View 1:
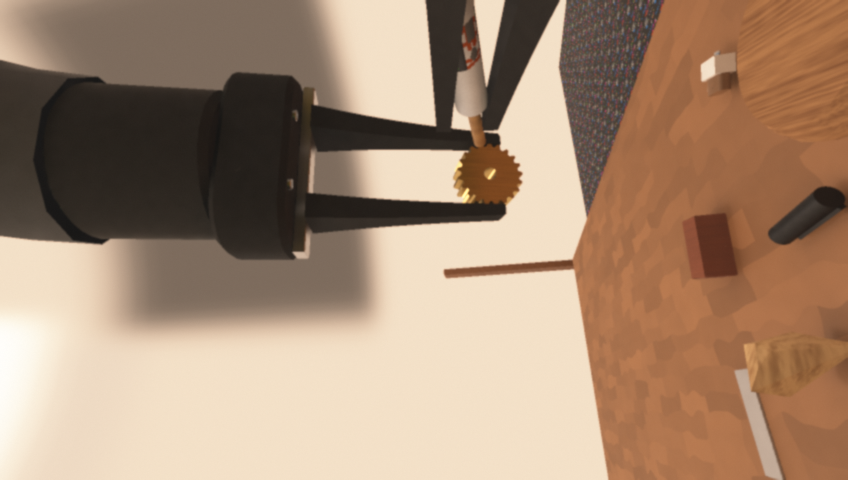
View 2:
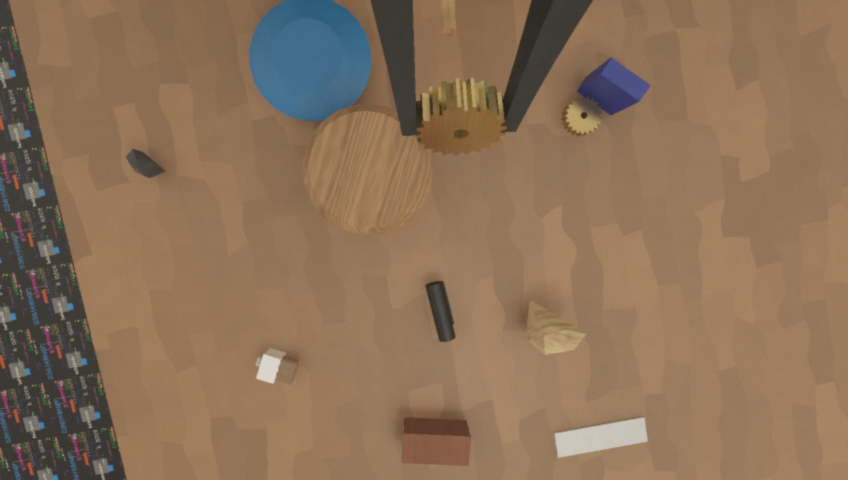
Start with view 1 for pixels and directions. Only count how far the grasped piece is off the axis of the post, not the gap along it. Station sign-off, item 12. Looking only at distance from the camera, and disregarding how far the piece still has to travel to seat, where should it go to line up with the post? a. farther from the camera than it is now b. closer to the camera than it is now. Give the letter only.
a
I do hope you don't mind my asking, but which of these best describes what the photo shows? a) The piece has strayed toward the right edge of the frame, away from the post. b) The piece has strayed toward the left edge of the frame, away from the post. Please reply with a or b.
a
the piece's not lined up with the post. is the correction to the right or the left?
to the left
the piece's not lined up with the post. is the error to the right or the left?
to the right
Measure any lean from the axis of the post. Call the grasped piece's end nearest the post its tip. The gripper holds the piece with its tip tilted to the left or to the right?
The tip is tilted to the right.
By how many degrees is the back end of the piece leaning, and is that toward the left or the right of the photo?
21°, toward the left.
